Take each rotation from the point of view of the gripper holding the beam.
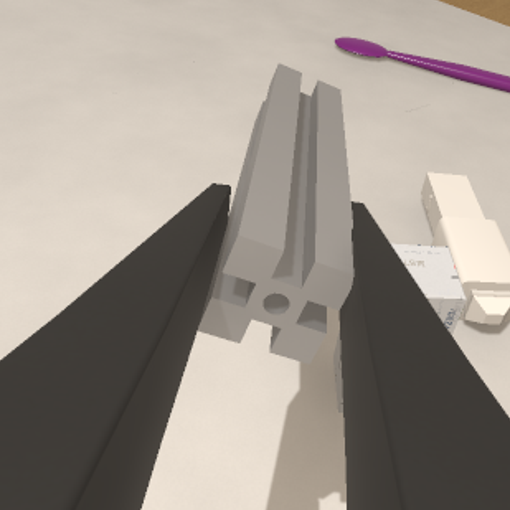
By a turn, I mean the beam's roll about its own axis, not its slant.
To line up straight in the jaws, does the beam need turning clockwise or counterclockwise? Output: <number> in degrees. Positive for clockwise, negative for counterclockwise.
-15
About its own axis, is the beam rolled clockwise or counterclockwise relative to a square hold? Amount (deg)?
Clockwise, 15 degrees
